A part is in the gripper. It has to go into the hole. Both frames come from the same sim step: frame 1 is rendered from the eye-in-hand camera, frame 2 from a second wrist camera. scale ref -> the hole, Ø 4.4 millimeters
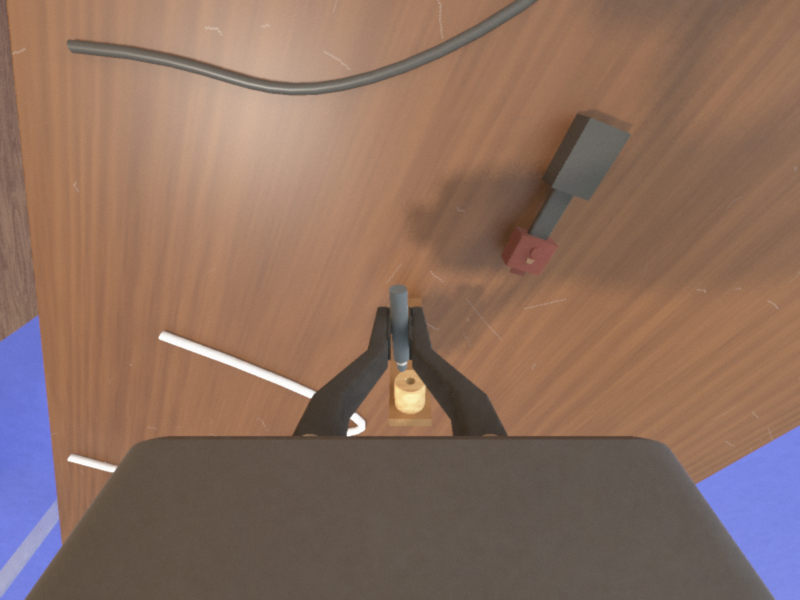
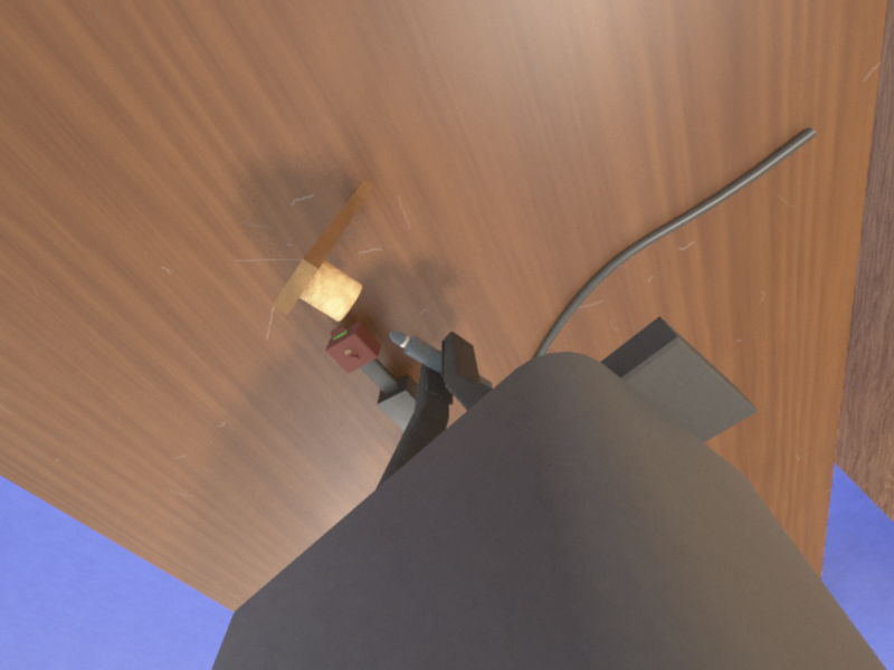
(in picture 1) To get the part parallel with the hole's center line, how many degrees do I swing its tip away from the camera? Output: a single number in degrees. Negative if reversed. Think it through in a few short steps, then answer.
Tip at [402, 370]
30 mm back along its center line: [398, 307]
If it were straight, that would be at [402, 307]
The difference has a component of 0.1 px towards the camera
At about 1.69 px/mm, that's 0.1 / 1.69 = 0.1 mm
Its back end leans asin(0.1 / 30) = 0° that way
Answer: 0
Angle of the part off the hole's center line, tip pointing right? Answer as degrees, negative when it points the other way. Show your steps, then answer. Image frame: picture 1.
Tip at [402, 370]
30 mm back along its center line: [398, 307]
If it were straight, that would be at [402, 307]
The difference has a component of 3.4 px left
At about 2.93 px/mm, that's 3.4 / 2.93 = 1.2 mm
Its back end leans asin(1.2 / 30) = 2° that way, so its tip points right
Answer: 2
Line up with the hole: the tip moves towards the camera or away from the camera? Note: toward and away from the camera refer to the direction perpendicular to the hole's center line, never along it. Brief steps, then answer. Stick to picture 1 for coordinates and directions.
Picture 1: tip at [402, 370], hole at [410, 380]
Picture 2: tip at [391, 332], hole at [350, 303]
Let g be the gap along the axis, d the offset away from picture 1's camera, and s the offset to the right in picture 1
s ≈ -3.4 mm
In picture 1 it looks 3.8 mm out along the axis: 0.69 g + 0.73 d + 0.01 s = 3.8
In picture 2 it looks 14.6 mm out along the axis: 0.99 g - 0.1 d - 0.06 s = 14.6
Solving: g = 13.8 mm, d = -7.8 mm
Answer: away
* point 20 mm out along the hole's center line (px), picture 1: [411, 345]
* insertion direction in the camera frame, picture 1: [0.00, 0.83, 0.56]
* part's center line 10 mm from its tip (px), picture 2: [418, 349]
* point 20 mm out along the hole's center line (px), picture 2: [403, 337]
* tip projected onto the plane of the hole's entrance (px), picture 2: [351, 307]
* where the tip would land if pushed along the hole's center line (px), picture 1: [401, 394]
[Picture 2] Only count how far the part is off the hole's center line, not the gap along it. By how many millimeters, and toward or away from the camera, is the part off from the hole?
8.3 mm toward the camera.
